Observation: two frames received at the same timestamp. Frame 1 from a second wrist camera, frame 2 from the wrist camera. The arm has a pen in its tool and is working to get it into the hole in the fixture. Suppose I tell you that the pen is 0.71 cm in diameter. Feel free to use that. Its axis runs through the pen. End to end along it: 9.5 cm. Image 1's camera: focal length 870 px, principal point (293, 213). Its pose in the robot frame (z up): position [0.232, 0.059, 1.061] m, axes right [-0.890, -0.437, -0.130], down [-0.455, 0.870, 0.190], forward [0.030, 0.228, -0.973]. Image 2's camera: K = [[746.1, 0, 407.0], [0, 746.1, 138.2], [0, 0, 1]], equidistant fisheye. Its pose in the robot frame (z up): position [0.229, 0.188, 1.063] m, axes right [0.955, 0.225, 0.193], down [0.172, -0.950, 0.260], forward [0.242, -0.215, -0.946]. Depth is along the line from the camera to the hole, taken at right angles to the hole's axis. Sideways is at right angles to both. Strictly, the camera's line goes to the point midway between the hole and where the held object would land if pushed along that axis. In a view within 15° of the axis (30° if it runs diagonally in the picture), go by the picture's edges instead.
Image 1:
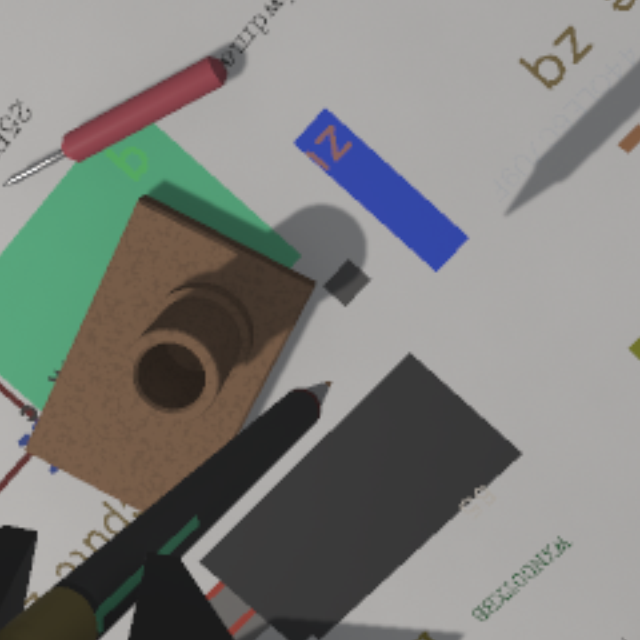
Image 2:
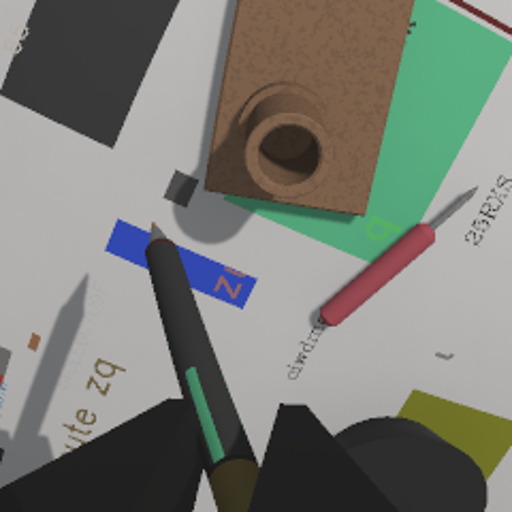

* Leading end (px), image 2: (153, 223)
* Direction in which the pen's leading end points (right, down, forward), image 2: [-0.41, -0.28, 0.87]
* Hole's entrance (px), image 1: (170, 377)
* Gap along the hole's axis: 9 mm
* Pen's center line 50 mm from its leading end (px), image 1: (221, 480)
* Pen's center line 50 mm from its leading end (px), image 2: (186, 336)
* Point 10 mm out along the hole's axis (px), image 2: (290, 169)

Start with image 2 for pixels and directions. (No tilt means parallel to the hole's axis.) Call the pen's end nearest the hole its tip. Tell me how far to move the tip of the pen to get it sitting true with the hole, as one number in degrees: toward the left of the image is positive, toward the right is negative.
-13°

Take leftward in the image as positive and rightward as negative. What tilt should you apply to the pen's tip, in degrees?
-13°
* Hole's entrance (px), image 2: (288, 156)
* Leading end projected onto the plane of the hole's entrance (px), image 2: (157, 210)
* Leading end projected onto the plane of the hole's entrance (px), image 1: (333, 366)

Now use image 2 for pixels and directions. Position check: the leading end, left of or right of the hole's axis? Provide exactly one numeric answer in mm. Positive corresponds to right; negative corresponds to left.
-29

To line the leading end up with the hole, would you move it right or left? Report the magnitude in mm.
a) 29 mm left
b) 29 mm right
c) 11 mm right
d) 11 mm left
b
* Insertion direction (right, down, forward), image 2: [-0.19, -0.26, 0.95]

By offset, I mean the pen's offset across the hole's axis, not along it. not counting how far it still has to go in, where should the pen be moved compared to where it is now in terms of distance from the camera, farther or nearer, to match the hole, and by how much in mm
nearer, 18 mm

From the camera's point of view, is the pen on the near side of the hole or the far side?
The far side.
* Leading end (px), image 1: (329, 382)
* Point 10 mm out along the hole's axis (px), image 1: (156, 396)

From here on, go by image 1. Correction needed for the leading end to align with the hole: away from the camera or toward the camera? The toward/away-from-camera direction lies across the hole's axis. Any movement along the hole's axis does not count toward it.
Away

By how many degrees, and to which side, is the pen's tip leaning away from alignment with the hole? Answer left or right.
13 degrees, right
